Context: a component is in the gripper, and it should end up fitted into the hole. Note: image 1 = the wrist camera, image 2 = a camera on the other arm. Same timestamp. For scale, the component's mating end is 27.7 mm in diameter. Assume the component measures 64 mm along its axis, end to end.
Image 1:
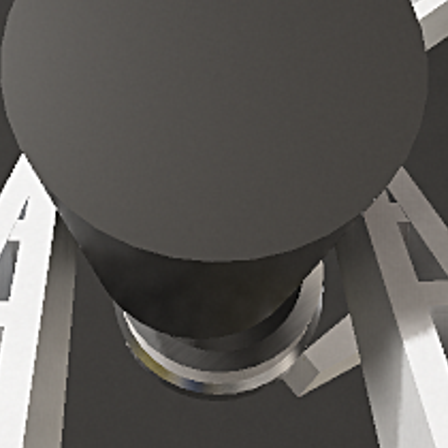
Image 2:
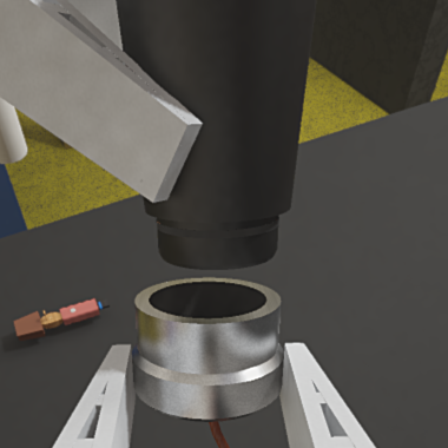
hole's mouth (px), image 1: x=218, y=266
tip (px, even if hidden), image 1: x=197, y=247
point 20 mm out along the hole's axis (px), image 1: x=221, y=230
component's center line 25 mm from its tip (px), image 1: x=202, y=193
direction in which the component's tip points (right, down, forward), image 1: [-0.02, 0.40, 0.92]
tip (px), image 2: x=217, y=253
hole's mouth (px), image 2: x=207, y=298
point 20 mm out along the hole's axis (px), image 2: x=207, y=212
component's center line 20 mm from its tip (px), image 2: x=216, y=163
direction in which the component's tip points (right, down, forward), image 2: [0.03, 0.90, 0.43]
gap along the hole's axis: 10.0 mm
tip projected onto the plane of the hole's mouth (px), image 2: x=217, y=294
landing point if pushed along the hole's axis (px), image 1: x=197, y=265
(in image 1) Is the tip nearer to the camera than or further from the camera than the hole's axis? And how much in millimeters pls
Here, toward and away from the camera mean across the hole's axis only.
further, 0.2 mm
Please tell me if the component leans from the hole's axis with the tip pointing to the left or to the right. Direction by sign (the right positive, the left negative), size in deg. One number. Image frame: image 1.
-2
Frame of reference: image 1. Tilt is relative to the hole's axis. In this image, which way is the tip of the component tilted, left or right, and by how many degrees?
Left, 2 degrees
